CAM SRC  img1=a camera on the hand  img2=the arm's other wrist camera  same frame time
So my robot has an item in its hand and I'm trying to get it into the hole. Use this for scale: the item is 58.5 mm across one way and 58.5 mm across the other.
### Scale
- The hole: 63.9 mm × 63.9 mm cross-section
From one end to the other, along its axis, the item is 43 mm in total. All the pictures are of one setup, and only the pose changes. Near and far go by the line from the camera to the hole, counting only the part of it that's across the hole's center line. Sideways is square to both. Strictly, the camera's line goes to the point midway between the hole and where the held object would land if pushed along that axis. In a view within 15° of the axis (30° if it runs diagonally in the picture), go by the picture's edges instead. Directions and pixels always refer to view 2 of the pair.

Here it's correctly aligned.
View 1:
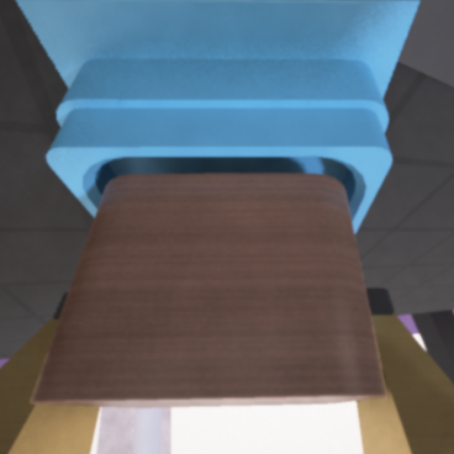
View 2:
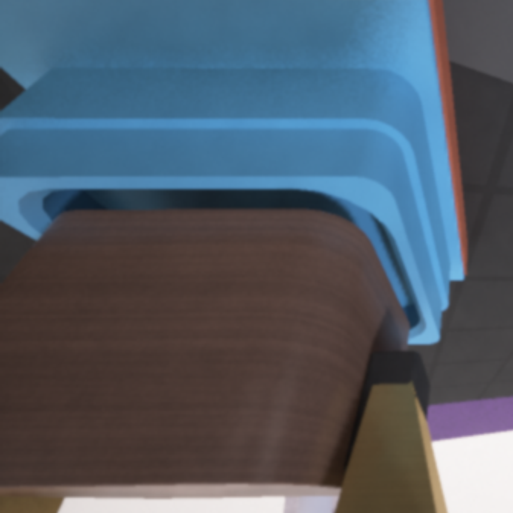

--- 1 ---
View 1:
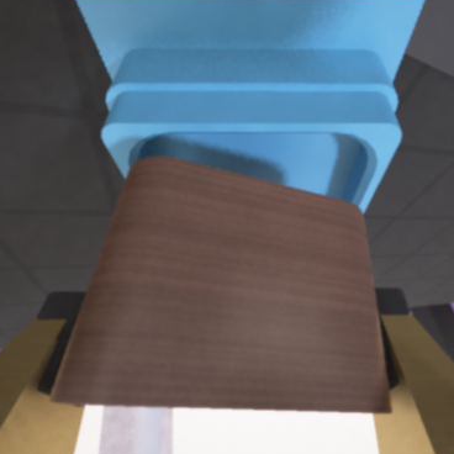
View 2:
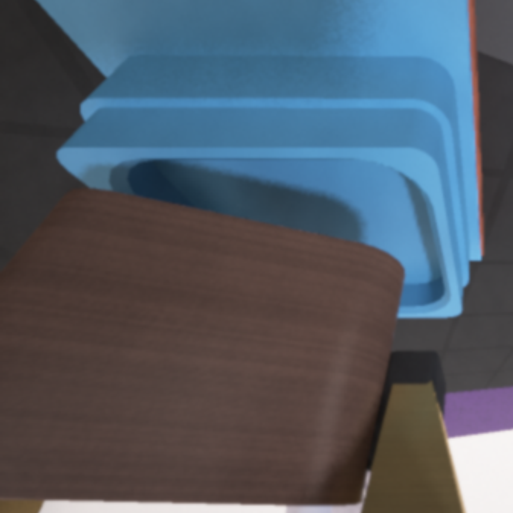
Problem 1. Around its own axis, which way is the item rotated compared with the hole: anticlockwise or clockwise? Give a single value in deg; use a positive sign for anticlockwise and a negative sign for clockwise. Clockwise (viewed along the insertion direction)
-18.4
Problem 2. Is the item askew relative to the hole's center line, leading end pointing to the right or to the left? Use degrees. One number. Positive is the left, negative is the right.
-1.3
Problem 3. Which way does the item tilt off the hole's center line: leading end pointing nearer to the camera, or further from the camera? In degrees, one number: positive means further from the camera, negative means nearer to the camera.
-3.7
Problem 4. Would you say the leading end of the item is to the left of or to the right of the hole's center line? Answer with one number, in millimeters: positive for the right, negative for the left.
-7.3
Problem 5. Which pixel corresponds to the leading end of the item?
(275, 288)
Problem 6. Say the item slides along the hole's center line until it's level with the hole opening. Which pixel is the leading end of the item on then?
(289, 249)

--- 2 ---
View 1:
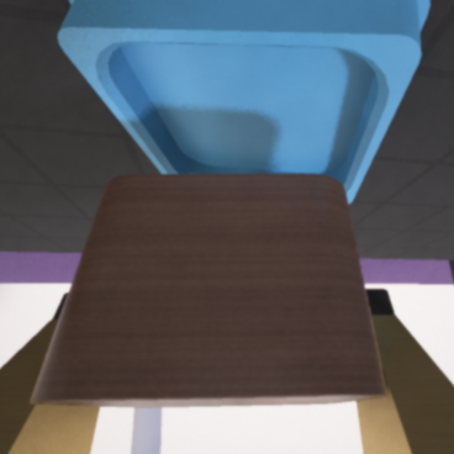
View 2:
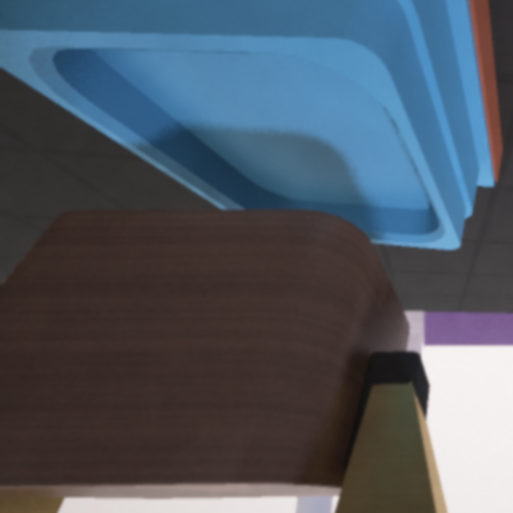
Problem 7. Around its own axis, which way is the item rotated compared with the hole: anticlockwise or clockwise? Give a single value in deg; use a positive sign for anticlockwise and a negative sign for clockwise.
-4.2
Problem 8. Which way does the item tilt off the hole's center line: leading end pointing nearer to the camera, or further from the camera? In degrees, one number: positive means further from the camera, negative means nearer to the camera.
15.3
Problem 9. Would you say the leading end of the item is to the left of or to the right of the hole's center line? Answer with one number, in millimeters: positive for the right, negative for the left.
4.6
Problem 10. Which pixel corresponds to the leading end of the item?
(275, 290)
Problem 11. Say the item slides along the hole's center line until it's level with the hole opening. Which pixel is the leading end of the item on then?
(306, 198)
